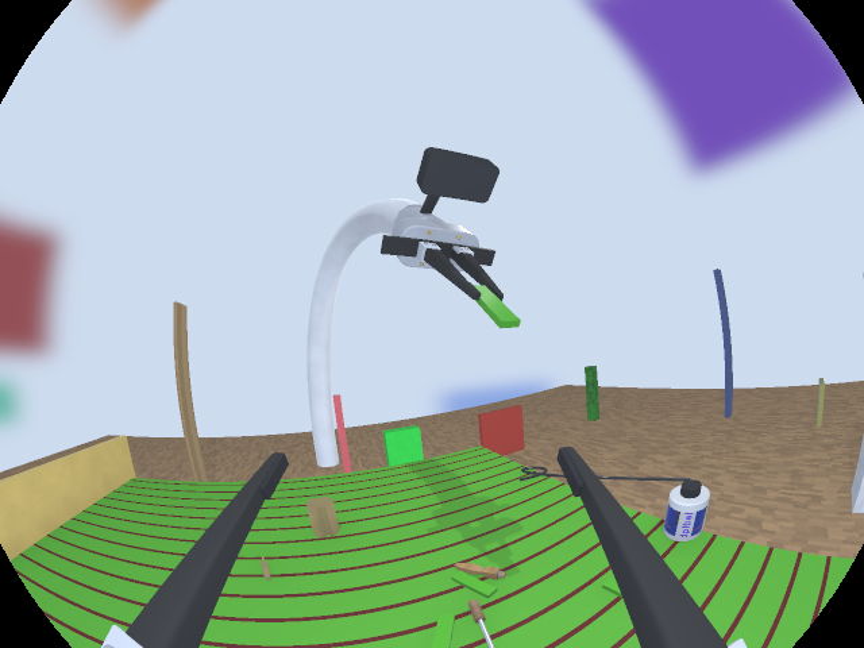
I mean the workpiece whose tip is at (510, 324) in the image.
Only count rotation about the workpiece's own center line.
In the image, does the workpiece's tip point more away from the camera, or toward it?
Toward
